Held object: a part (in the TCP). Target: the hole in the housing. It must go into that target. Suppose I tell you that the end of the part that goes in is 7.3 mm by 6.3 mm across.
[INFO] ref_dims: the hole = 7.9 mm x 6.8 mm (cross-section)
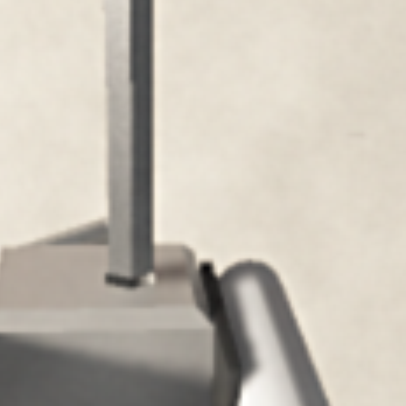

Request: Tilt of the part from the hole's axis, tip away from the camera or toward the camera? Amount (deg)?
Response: 0°

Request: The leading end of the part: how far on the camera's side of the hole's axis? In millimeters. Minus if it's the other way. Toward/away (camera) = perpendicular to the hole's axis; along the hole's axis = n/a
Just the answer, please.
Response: 0

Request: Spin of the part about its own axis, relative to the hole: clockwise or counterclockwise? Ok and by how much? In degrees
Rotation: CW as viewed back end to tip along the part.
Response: Can't tell exactly from this view: probably between 14° clockwise and 18° counterclockwise. I'd look again from closer, or from another side.

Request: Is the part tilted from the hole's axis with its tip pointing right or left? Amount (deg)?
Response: 0°

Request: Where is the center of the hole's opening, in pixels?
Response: x=129, y=277

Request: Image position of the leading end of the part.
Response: x=131, y=270

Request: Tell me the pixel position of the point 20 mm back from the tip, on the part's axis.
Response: x=129, y=133

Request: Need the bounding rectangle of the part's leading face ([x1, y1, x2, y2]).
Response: [111, 262, 150, 279]

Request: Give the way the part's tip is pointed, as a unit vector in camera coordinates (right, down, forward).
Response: [0.02, 0.96, 0.26]

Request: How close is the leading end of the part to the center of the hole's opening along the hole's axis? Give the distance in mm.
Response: 1 mm

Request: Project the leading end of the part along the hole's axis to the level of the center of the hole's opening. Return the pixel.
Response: x=131, y=277
